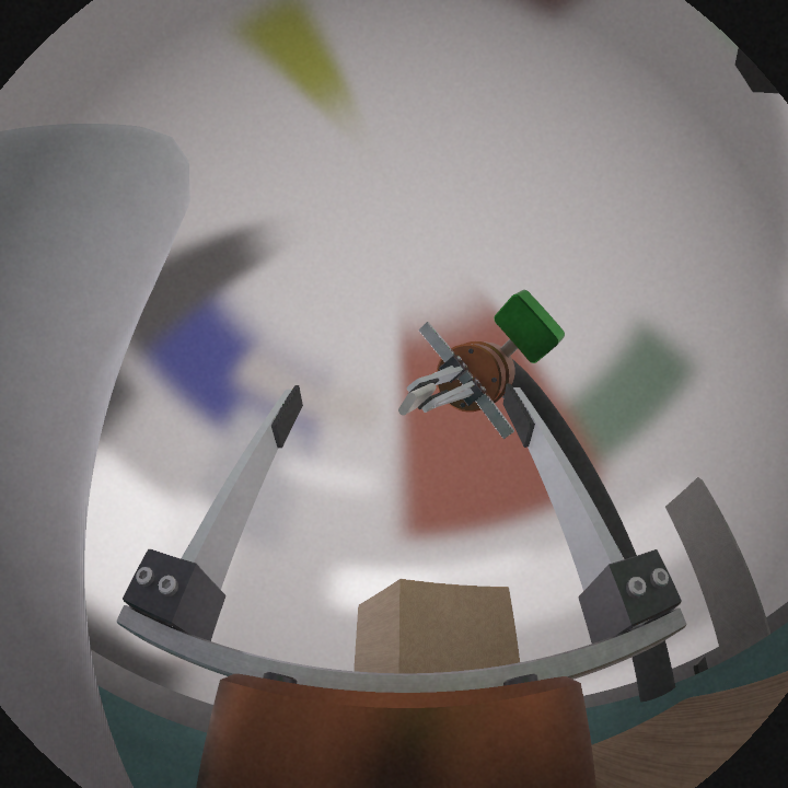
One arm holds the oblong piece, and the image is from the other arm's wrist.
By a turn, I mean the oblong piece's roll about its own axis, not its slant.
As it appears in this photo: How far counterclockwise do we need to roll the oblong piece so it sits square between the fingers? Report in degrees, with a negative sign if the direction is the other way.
-15.6

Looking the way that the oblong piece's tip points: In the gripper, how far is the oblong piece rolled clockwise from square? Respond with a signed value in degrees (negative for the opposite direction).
15.6

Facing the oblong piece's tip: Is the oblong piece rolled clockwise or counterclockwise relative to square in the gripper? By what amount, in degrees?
Counterclockwise, 15.6°

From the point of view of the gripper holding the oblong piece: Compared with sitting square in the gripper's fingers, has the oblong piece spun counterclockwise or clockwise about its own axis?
Clockwise
